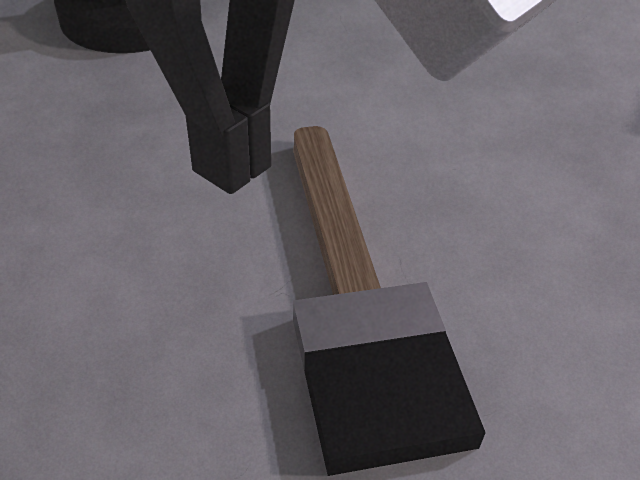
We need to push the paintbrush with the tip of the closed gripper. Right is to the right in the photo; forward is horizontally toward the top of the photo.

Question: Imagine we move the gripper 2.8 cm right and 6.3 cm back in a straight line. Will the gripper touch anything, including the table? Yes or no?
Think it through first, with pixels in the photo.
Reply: Path of the gripper's tip: (232, 168) to (310, 309)
Height above the table: 7.6 cm to 7.6 cm
Nothing is in the way.
Answer: No
